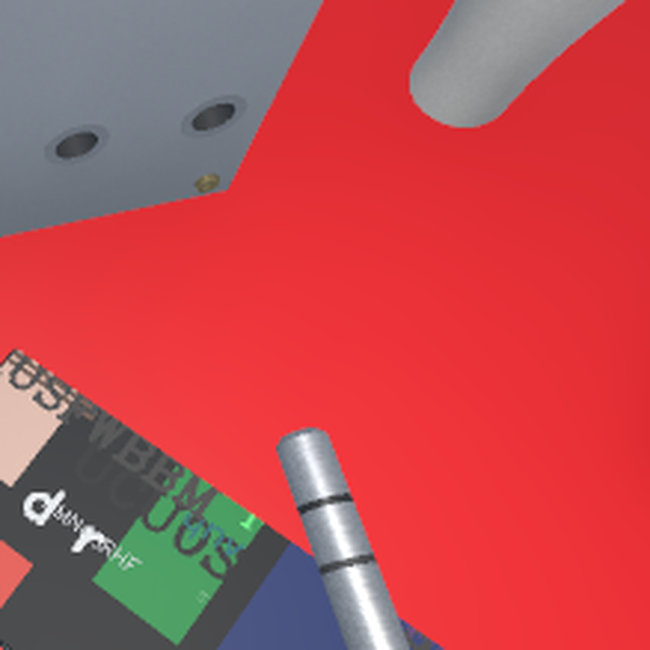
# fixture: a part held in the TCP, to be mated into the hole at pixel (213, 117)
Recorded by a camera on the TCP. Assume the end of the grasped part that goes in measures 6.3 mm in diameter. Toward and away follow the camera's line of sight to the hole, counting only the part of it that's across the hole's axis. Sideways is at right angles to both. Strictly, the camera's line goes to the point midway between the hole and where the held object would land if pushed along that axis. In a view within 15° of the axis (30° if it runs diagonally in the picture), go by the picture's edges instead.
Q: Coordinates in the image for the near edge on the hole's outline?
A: (209, 106)
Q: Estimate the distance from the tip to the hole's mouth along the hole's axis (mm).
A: 53 mm
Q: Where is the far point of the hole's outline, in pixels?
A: (216, 127)
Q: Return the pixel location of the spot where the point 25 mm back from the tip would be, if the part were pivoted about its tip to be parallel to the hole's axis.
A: (367, 633)
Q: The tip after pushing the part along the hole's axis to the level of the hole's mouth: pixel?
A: (179, 90)
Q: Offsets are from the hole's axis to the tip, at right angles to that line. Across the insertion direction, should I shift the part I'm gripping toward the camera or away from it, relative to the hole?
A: I should shift it away from the camera.
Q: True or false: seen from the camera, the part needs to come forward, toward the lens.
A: False
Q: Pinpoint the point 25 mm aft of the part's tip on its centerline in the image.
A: (372, 632)
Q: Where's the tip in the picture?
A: (298, 434)
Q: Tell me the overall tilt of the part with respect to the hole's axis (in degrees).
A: 3.0 degrees
